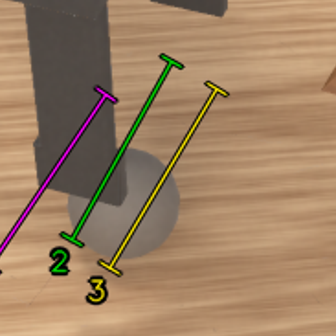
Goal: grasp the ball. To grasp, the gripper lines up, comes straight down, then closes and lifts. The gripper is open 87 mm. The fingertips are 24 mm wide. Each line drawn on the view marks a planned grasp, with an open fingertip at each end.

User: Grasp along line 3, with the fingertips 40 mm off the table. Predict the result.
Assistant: The fingers miss it, and close on air.
